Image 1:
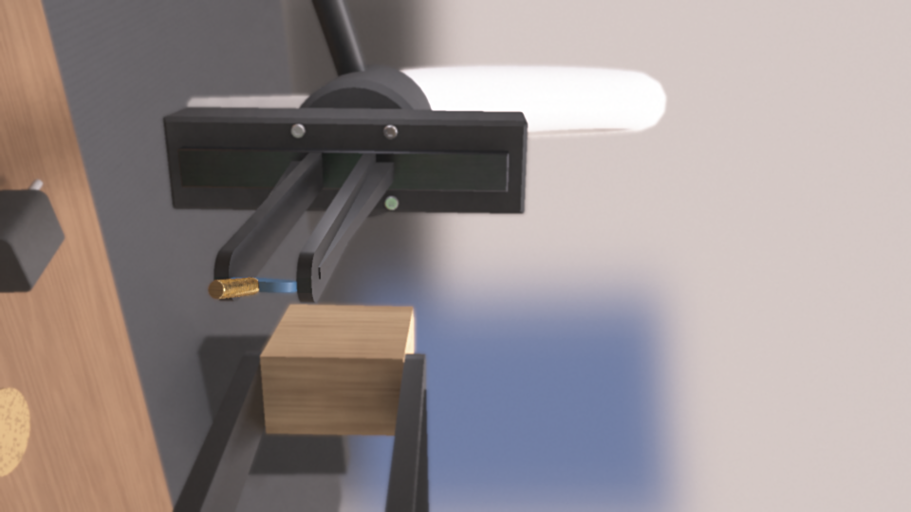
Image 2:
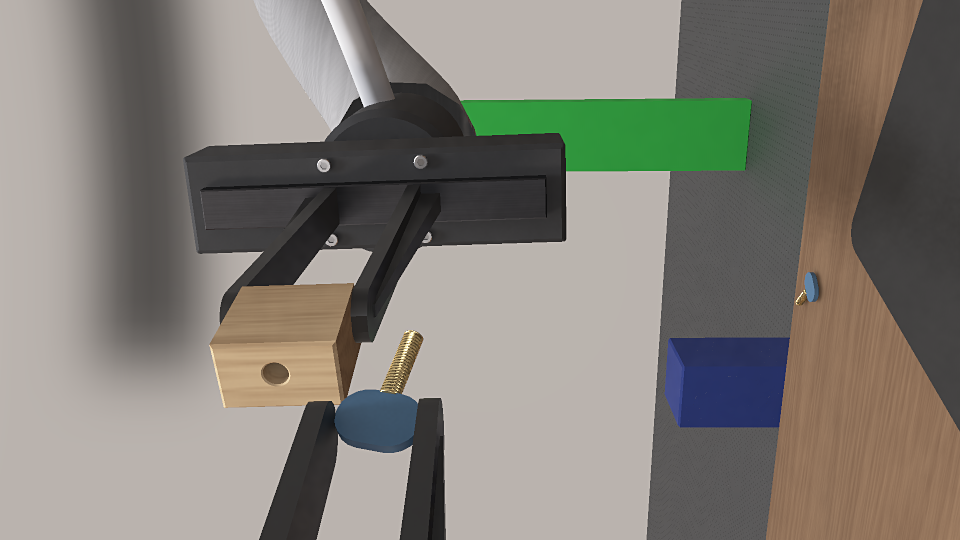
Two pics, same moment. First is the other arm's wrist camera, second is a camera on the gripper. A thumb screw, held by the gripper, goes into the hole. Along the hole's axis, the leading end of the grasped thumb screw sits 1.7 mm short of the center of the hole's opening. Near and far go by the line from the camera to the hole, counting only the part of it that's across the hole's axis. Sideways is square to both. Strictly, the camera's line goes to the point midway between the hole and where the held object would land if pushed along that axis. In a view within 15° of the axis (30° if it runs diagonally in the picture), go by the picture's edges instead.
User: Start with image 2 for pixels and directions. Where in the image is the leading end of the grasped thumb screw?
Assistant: [413, 336]
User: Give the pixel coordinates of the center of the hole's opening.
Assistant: [275, 374]
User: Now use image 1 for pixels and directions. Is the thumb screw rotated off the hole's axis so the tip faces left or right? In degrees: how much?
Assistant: left, 22°
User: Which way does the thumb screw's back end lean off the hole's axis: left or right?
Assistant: right
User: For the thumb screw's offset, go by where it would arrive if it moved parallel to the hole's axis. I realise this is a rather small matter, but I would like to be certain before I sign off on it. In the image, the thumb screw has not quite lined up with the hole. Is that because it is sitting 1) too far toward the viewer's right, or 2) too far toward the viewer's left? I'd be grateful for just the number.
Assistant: 2
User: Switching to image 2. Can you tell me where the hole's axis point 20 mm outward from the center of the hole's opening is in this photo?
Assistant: [248, 440]
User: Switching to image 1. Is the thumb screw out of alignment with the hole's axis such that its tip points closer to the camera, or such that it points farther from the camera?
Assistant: closer
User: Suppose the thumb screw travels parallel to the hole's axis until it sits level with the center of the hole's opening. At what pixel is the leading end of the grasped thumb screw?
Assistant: [213, 292]
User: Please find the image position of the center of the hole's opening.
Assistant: [354, 335]
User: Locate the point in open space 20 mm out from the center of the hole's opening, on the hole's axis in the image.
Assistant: [367, 298]
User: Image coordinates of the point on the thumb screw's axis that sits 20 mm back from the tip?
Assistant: [265, 284]
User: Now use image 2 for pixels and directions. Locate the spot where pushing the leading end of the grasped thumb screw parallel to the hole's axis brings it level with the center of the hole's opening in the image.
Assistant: [414, 331]
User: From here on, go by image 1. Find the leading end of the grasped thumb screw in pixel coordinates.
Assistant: [215, 289]
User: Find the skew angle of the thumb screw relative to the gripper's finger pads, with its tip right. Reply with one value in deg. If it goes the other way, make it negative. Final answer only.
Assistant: -15
